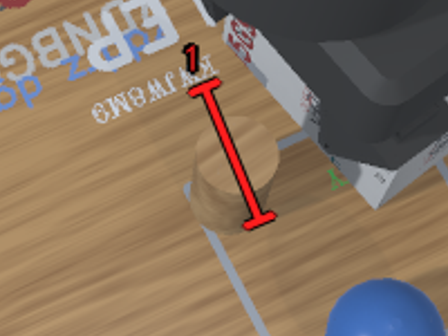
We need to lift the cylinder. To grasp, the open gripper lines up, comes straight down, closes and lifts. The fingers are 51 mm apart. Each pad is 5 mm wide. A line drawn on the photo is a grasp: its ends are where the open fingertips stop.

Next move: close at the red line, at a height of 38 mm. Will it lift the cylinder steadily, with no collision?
Yes
